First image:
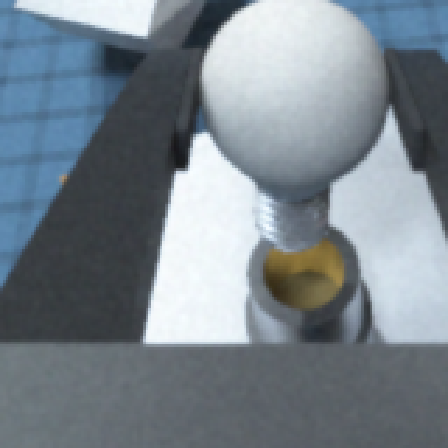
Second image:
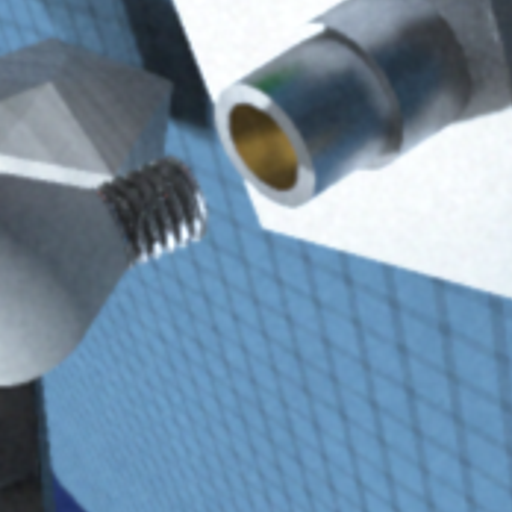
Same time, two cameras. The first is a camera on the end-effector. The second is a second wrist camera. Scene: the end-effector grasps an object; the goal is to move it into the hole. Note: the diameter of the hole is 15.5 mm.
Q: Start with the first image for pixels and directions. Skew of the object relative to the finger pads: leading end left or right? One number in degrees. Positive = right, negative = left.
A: 0

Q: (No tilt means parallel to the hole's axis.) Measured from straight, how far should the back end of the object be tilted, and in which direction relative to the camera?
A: 7°, toward the camera

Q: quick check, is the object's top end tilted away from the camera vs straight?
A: yes

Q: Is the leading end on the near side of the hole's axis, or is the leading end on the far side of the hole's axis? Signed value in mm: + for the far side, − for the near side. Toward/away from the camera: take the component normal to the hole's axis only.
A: 1.7

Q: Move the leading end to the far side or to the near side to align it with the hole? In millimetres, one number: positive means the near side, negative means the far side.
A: 1.7

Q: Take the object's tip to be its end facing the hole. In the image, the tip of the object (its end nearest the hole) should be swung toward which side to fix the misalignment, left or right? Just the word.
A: right

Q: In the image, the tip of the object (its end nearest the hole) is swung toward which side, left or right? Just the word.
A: left
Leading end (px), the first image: (291, 222)
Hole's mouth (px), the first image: (303, 270)
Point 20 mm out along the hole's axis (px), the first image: (296, 209)
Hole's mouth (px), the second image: (262, 147)
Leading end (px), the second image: (186, 195)
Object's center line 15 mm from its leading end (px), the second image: (97, 233)
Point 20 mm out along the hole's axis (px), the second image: (157, 214)
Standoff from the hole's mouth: 13.6 mm
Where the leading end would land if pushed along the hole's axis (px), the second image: (256, 150)
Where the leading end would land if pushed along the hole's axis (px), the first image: (296, 262)

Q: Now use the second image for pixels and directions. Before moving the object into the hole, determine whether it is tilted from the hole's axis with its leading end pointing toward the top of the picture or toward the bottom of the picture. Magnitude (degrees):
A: 9° down

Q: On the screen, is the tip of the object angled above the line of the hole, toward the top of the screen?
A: No
